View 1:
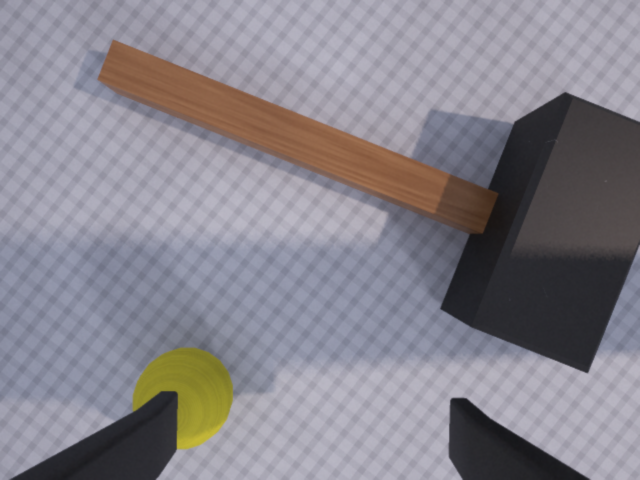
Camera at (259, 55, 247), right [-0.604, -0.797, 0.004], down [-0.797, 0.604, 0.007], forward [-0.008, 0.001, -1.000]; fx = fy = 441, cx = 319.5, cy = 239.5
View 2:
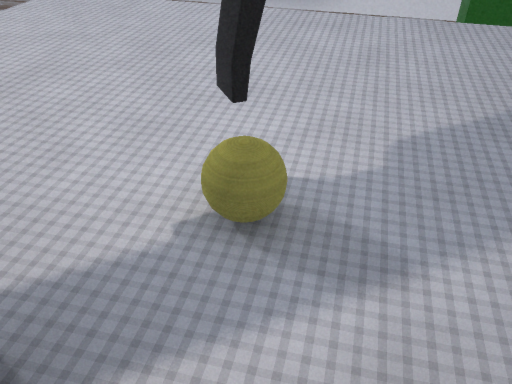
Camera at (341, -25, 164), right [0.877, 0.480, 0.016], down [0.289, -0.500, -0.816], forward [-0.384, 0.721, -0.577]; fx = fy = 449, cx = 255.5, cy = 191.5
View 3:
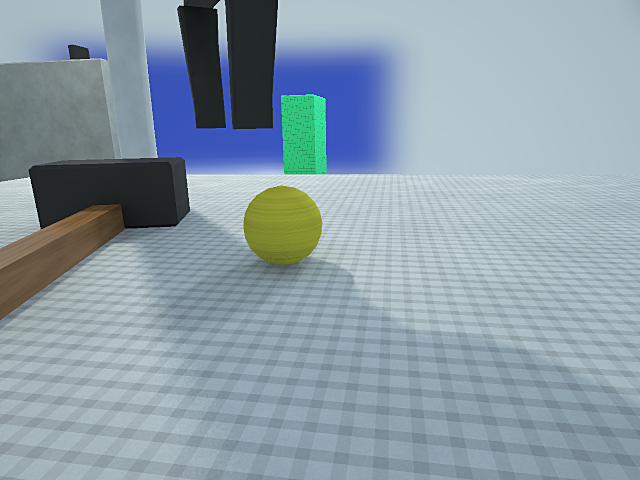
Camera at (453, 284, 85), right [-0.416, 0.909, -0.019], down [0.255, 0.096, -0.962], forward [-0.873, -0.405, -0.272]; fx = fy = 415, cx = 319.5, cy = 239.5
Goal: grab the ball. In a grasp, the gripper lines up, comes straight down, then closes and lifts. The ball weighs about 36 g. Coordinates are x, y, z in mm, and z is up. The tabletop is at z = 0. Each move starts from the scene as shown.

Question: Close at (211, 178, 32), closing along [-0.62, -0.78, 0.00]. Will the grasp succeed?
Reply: No

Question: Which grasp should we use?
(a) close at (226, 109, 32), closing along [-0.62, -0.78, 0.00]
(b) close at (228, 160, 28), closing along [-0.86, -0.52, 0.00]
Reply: (b)

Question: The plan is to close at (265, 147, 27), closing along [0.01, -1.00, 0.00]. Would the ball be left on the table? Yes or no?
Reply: Yes

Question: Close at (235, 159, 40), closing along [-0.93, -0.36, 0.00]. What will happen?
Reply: It slips out of the fingers as they lift.

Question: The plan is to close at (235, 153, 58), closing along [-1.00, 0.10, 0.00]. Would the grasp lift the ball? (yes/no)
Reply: no

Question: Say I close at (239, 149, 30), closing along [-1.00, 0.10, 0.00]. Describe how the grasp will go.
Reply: It's held firmly, and lifts cleanly.

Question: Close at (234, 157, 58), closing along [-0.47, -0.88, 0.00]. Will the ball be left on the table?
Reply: Yes.

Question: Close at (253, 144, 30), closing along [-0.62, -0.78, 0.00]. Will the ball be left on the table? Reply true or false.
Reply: true
